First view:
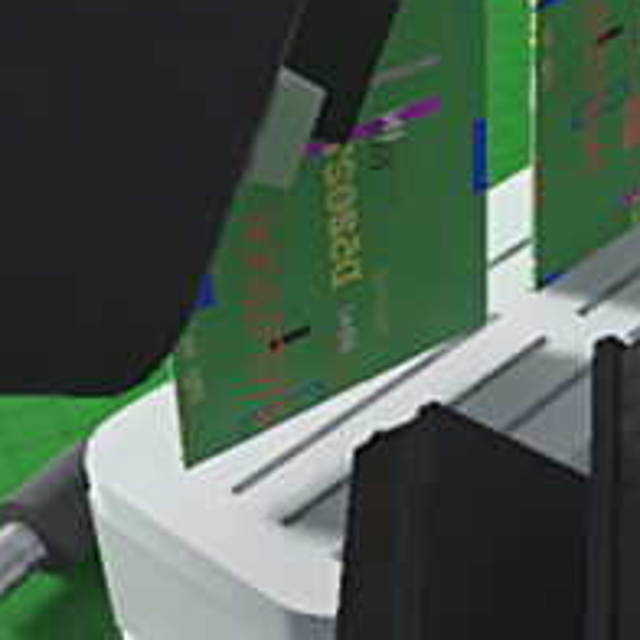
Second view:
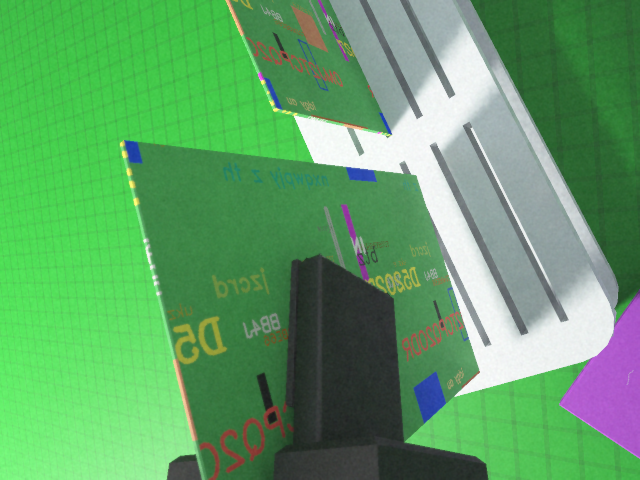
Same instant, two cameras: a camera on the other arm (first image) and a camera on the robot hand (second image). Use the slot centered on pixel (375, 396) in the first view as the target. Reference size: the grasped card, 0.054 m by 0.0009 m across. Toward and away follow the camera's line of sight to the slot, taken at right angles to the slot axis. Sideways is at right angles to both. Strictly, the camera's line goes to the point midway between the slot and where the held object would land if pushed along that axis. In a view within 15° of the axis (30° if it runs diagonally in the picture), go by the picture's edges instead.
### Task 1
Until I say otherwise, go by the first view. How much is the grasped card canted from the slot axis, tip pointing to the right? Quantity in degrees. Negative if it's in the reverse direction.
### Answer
-1
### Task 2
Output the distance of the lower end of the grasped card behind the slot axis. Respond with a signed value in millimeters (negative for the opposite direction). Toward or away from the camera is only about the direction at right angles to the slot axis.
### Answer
-3.4
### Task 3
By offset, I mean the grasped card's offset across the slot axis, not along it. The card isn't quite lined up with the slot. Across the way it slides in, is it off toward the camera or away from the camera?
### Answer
toward
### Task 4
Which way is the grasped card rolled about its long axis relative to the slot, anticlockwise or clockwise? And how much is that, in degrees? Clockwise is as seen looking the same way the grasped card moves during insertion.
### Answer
Clockwise, 7°
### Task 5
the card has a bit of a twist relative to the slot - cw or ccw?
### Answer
cw
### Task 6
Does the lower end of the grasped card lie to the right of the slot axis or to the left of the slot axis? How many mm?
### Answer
Left, 4.1 mm
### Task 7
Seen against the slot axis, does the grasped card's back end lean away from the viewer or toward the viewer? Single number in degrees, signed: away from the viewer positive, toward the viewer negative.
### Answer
3
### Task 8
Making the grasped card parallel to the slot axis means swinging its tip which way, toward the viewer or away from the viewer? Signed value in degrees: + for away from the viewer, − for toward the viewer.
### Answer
3
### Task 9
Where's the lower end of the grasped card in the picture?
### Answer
x=346, y=390
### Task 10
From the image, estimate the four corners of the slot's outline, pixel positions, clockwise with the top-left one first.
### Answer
x=229, y=488, x=492, y=312, x=501, y=317, x=239, y=494
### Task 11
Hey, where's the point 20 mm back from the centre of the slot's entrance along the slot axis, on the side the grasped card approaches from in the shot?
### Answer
x=367, y=286
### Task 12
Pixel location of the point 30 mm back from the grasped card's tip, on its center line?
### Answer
x=334, y=210
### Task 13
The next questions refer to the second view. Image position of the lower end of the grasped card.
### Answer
x=446, y=271
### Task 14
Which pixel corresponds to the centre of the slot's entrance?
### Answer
x=443, y=251
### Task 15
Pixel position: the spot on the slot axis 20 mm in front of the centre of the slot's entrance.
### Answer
x=415, y=260
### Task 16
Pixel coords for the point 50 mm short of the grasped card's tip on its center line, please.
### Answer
x=342, y=303
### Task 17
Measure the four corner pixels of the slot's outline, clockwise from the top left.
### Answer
x=399, y=164, x=405, y=161, x=491, y=343, x=484, y=345
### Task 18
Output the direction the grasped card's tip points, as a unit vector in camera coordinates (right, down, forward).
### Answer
[0.57, -0.06, 0.82]
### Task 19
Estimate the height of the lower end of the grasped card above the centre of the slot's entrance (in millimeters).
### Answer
4.3 mm
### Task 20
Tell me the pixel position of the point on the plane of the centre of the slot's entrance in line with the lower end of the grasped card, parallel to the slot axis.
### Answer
x=451, y=269
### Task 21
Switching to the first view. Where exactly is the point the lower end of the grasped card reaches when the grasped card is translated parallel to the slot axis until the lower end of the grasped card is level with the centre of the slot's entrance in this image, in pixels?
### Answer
x=348, y=413
